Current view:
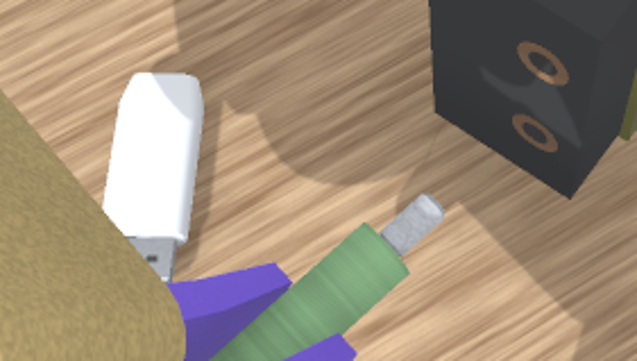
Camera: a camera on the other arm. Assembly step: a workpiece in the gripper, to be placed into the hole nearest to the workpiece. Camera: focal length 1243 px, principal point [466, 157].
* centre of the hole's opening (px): [542, 63]
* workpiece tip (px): [436, 203]
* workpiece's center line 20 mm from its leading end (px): [345, 285]
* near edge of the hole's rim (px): [547, 57]
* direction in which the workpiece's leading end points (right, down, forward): [0.73, -0.65, 0.19]
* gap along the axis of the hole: 33 mm
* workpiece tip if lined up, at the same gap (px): [432, 204]
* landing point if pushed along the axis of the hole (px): [548, 60]
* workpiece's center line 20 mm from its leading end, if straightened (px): [362, 297]
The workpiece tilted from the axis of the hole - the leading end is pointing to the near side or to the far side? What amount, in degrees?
8° to the near side
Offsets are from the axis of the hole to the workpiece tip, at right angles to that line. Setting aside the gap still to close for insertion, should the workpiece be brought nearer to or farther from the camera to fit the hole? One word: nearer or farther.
farther
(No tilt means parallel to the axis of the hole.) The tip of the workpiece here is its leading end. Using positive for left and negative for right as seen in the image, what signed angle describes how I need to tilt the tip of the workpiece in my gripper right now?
10°
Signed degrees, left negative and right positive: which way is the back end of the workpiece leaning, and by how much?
-10°
